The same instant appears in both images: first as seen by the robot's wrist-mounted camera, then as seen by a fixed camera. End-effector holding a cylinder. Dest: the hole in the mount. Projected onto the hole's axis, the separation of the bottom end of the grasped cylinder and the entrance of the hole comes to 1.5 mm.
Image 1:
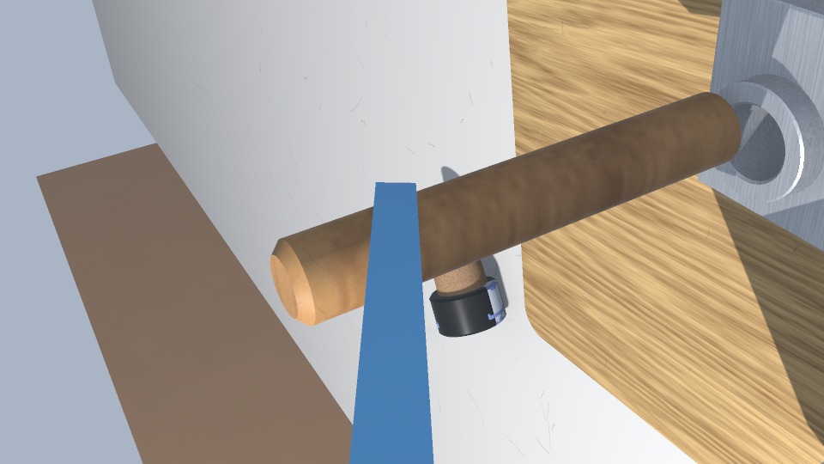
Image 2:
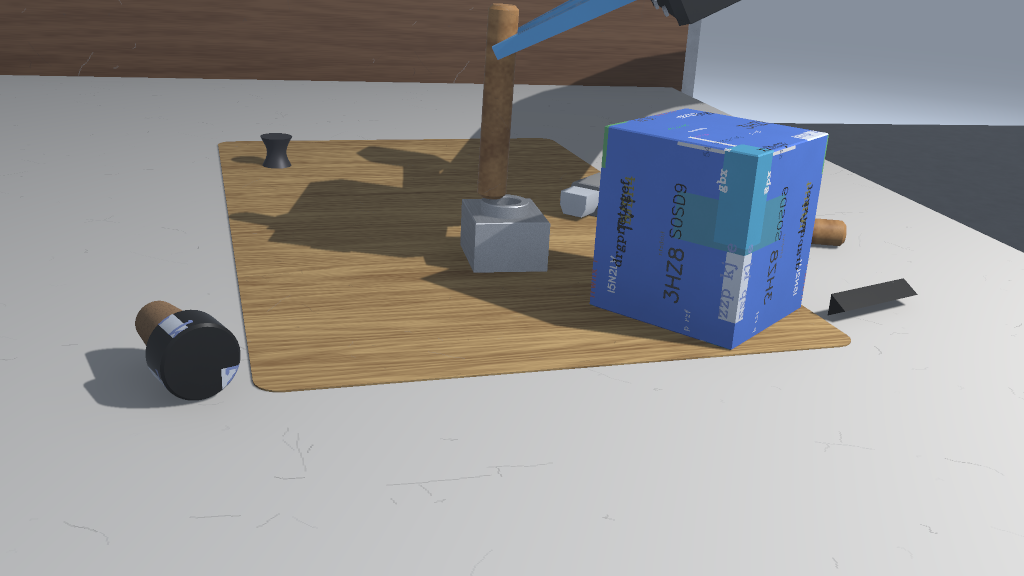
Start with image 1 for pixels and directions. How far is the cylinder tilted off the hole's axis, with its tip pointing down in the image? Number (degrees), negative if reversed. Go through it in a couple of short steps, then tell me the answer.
Tip at [719, 125]
50 mm back along its center line: [511, 202]
If it were straight, that would be at [508, 201]
The difference has a component of 1.9 px down in the image
At about 5.69 px/mm, that's 1.9 / 5.69 = 0.3 mm
Its back end leans asin(0.3 / 50) = 0° that way
Final answer: 0
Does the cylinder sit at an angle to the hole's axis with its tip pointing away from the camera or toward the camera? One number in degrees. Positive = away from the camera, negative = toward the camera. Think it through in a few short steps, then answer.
If it were straight, the cylinder would be seen about 48° from end-on
It's seen about 47° from end-on
Its back end leans 48 - 47 = 1° toward the camera, so its tip points away from the camera
Final answer: 1
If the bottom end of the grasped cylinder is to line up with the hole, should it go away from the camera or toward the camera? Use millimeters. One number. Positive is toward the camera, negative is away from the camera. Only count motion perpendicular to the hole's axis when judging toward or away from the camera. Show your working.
Image 1: tip at [719, 125], hole at [750, 143]
Image 2: tip at [491, 196], hole at [505, 200]
Let g be the gap along the axis, d the offset away from image 1's camera, and s the offset downward in image 1
s ≈ -5.4 mm
In image 1 it looks 4.1 mm out along the axis: 0.72 g + 0.69 d + 0.01 s = 4.1
In image 2 it looks 1.5 mm out along the axis: 0.96 g - 0.2 d - 0.17 s = 1.5
Solving: g = 1.5 mm, d = 4.4 mm
Final answer: 4.4
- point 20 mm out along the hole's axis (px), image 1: [671, 173]
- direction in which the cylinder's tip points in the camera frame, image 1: [0.87, -0.32, 0.39]
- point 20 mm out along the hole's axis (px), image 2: [507, 161]
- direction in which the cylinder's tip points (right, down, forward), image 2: [-0.07, 0.94, 0.34]
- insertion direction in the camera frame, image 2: [-0.05, 0.94, 0.35]
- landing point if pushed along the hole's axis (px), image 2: [491, 199]
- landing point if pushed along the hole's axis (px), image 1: [724, 123]
